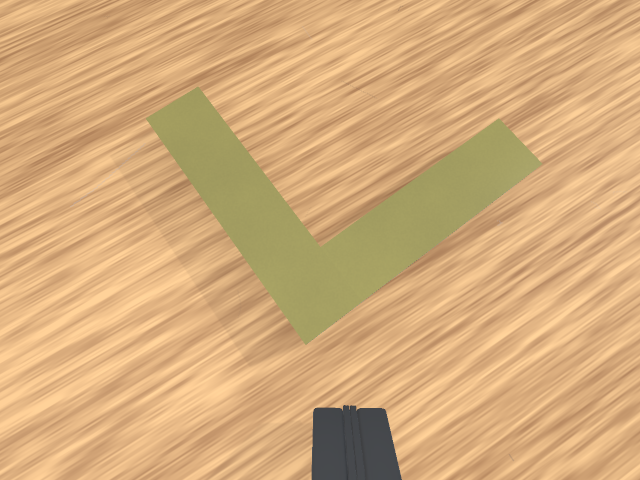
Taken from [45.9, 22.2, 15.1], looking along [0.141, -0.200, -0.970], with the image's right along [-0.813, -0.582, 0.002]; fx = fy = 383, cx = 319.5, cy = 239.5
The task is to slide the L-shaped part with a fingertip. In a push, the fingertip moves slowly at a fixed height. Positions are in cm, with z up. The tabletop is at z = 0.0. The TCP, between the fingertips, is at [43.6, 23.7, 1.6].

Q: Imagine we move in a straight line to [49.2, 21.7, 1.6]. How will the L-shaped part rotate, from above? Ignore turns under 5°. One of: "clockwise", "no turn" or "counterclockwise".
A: clockwise

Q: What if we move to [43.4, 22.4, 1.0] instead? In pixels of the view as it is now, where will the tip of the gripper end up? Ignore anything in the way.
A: [374, 385]
